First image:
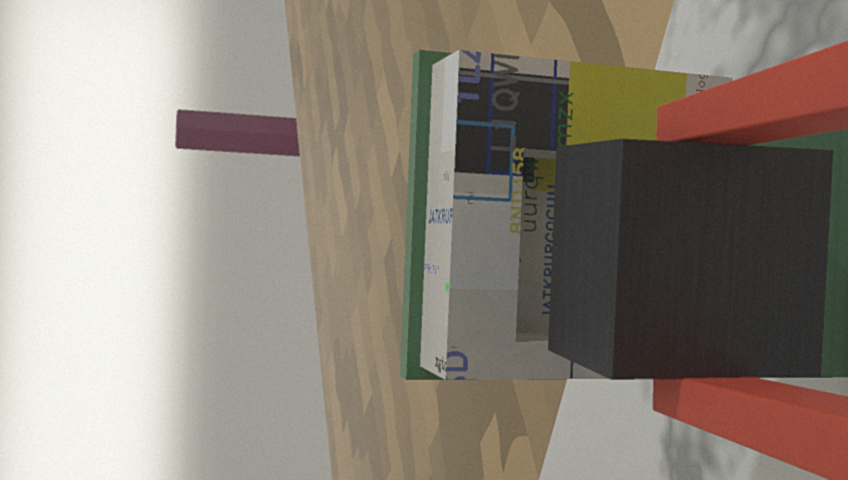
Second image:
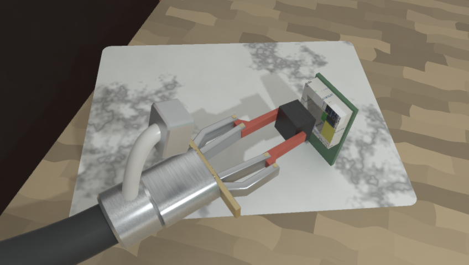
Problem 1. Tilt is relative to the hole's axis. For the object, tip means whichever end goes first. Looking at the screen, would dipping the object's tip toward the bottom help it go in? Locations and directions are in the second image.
No
